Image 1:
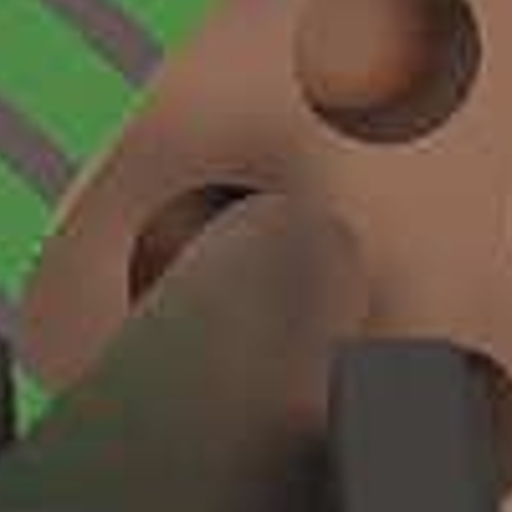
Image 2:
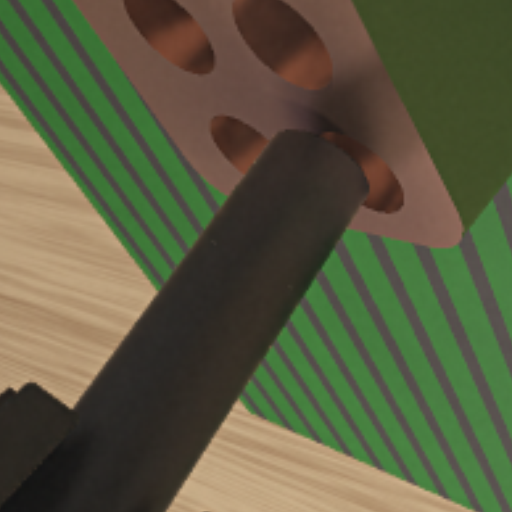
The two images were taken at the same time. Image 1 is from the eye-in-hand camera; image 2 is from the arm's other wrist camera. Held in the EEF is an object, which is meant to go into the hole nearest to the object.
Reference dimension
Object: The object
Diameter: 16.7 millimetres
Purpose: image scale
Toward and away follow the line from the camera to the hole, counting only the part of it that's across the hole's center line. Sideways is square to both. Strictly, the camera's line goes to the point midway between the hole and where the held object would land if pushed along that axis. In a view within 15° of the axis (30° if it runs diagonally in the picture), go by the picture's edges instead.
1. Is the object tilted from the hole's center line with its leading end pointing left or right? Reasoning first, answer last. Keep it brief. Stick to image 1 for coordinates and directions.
Leading end at (277, 284)
50 mm back along its center line: (205, 422)
If it were straight, that would be at (318, 427)
The difference has a component of 112.4 px left
At about 15.62 px/mm, that's 112.4 / 15.62 = 7.2 mm
Its back end leans asin(7.2 / 50) = 8° that way, so its leading end points right
So: Right
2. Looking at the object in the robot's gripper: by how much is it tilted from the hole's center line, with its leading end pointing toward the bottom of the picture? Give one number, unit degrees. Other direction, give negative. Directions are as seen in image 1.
0
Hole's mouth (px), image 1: (220, 276)
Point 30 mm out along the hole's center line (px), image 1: (229, 347)
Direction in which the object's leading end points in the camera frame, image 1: [0.13, -0.11, 0.99]
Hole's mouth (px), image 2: (358, 174)
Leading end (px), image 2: (323, 163)
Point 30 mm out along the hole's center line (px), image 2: (228, 315)
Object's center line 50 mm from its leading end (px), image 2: (122, 455)
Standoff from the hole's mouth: 2.7 mm
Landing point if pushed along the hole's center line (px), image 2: (334, 151)
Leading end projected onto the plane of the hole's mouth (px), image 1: (276, 278)
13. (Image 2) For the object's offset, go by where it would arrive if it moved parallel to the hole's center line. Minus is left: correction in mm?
5.1 mm
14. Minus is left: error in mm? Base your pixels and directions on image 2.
-5.1 mm
